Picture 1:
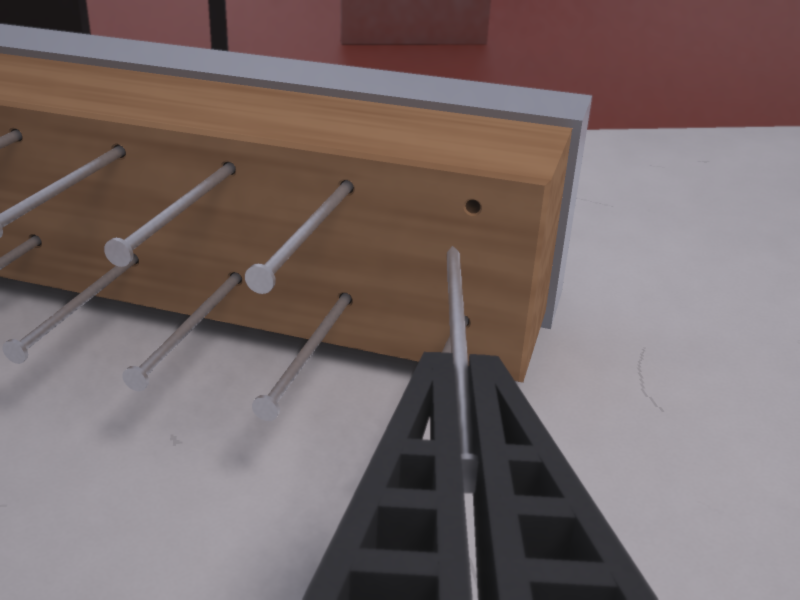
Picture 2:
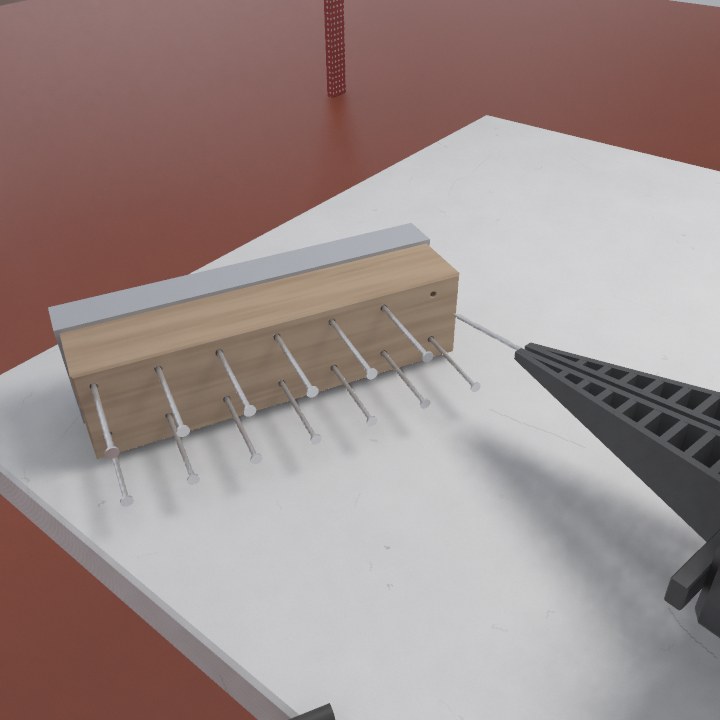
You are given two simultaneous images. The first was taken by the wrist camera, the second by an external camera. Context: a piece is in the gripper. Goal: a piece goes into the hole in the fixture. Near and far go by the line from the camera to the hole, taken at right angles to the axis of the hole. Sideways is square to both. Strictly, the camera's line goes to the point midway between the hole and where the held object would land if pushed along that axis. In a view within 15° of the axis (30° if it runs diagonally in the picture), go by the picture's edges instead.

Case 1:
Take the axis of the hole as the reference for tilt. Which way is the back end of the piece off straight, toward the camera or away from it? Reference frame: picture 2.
Away from the camera, by 8°.
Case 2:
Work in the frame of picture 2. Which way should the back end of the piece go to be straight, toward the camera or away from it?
Toward the camera, by 8°.
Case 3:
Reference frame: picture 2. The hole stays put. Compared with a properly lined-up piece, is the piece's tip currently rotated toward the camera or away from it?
The tip is rotated 8° toward the camera.
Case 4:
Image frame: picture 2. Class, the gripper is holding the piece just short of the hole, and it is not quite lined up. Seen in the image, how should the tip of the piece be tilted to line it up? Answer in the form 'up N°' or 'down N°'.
up 13°
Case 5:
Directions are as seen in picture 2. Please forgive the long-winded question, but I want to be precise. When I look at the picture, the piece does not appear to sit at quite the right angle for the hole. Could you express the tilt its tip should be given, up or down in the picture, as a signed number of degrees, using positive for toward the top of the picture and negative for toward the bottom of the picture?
+13°
